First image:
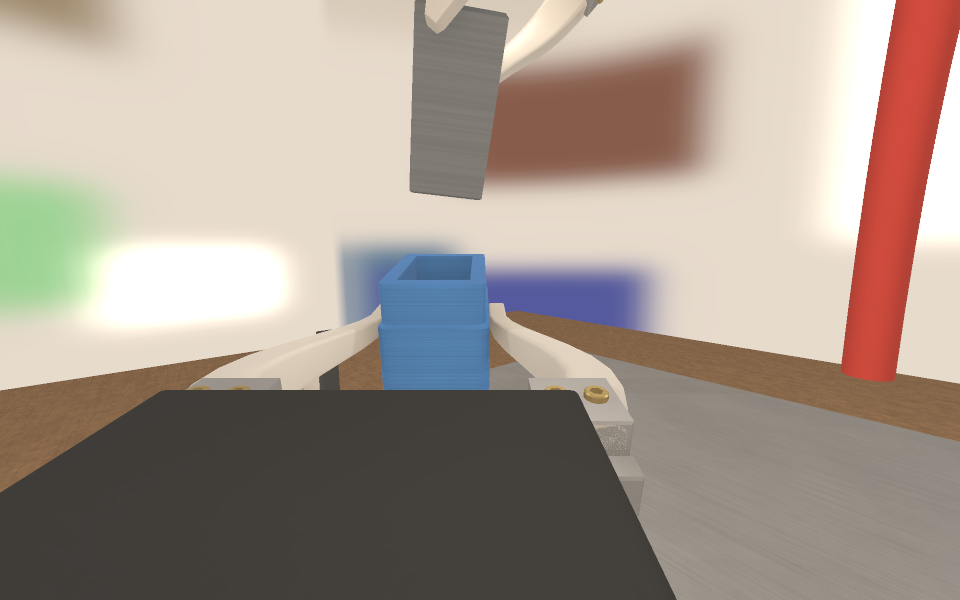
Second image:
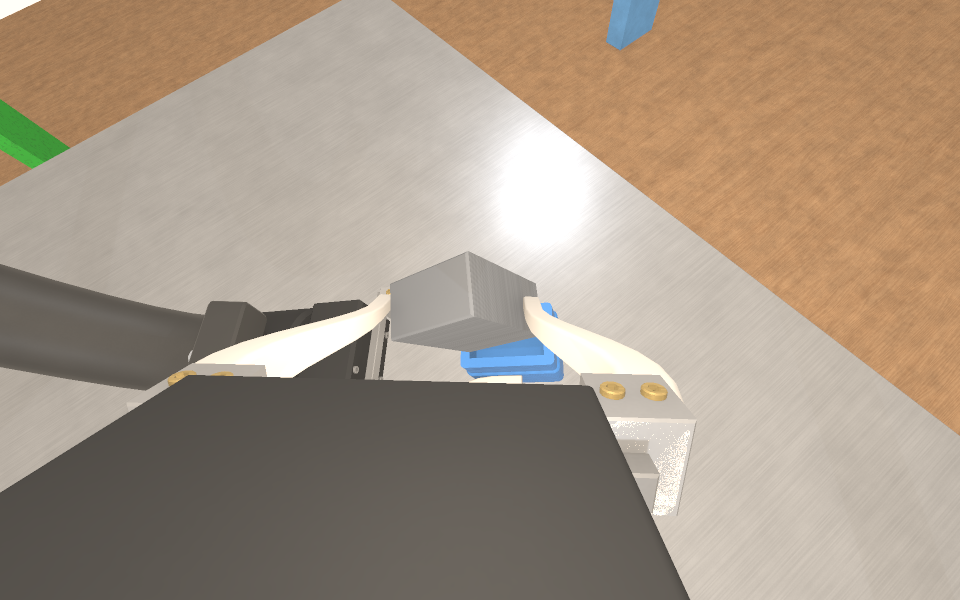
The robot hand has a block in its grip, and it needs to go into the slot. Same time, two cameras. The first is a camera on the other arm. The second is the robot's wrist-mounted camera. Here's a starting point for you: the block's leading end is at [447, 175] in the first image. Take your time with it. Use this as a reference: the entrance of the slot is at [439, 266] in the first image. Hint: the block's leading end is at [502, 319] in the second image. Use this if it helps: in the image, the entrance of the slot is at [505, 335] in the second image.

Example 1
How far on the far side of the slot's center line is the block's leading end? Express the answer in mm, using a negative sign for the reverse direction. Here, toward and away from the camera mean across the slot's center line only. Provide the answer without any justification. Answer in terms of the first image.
6.1
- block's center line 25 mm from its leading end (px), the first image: [453, 107]
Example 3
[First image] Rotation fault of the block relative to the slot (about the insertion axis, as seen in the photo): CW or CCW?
CCW
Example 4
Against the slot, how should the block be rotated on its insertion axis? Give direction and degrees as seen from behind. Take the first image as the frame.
Clockwise 4°
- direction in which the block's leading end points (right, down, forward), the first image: [-0.14, 0.78, 0.61]
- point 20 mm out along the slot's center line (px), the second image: [497, 324]
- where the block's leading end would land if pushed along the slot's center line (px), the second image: [516, 340]
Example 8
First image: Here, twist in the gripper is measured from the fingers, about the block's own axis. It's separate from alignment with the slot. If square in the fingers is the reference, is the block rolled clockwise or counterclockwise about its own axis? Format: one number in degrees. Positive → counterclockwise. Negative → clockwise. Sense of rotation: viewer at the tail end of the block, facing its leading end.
8
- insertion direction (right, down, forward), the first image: [0.00, 0.95, 0.30]
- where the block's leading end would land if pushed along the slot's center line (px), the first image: [449, 263]
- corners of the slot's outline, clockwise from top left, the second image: [471, 317], [542, 311], [543, 354], [469, 358]
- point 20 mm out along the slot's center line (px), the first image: [438, 217]
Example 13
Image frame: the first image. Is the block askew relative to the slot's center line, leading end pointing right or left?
left
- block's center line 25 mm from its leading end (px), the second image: [471, 310]
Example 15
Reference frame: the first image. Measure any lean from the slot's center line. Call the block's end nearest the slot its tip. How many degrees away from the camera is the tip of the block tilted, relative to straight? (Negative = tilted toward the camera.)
21°
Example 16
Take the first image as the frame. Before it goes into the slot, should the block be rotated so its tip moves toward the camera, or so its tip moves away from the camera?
It should be rotated so its tip moves toward the camera.
